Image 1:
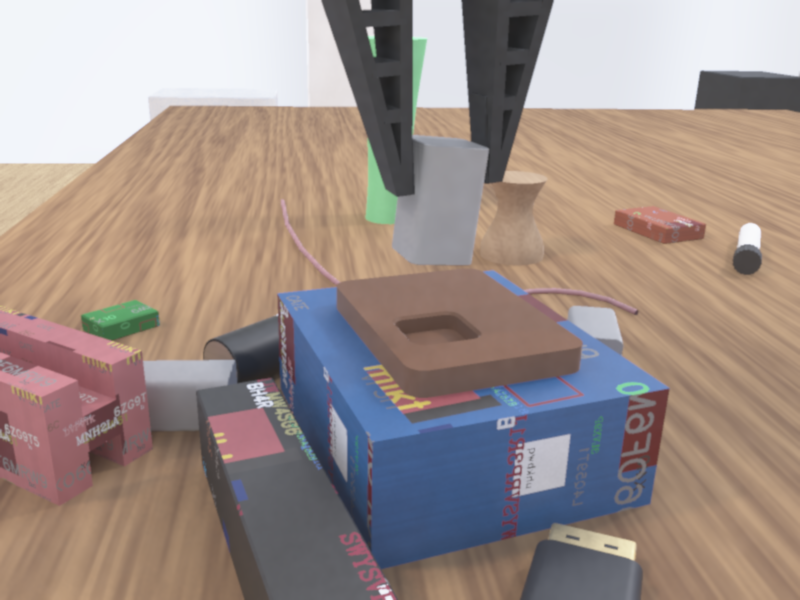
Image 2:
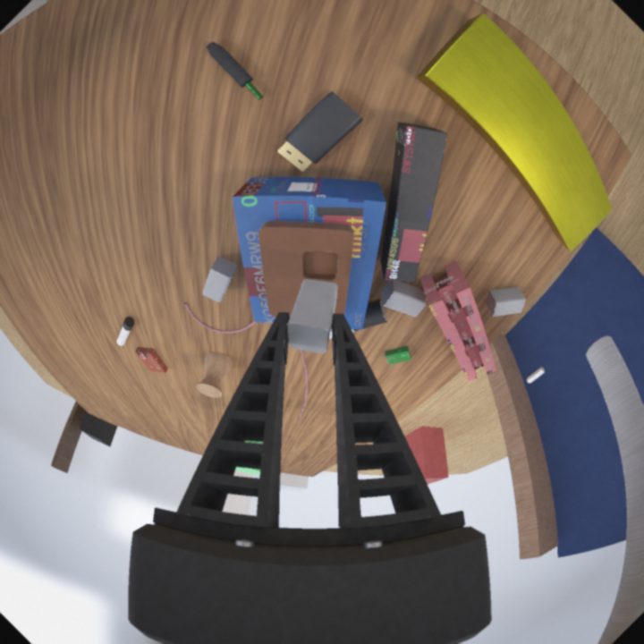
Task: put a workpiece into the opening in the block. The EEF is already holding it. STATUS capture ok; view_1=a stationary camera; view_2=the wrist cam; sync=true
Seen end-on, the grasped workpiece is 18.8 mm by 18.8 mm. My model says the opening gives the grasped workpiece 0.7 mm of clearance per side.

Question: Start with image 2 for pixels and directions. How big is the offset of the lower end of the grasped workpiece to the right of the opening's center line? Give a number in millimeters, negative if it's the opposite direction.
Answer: 1.3
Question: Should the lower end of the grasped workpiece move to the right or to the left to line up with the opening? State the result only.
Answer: left
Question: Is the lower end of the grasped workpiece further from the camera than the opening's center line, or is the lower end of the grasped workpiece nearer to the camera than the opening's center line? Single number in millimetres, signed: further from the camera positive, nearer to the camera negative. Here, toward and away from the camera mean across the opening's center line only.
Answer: 3.4
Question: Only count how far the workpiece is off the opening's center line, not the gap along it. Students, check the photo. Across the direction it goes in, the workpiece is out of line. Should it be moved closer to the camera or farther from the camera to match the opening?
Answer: Closer
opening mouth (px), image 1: (436, 327)
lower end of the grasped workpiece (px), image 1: (430, 255)
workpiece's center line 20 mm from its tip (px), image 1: (440, 186)
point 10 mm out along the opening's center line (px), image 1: (437, 295)
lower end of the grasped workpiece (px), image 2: (319, 294)
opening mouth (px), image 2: (320, 266)
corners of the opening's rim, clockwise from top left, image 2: (303, 251), (338, 253), (336, 281), (303, 278)
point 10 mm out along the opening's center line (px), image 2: (319, 276)
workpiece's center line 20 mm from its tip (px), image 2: (312, 320)
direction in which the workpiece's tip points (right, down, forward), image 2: [0.17, -0.72, 0.67]
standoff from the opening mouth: 20.9 mm
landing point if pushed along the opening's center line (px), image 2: (322, 271)
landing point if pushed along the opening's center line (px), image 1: (428, 323)
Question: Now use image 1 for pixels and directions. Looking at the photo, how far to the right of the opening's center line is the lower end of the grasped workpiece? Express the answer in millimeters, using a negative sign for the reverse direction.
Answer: -2.4
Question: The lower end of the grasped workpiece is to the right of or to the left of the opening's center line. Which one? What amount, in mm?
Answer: 2.4 mm left
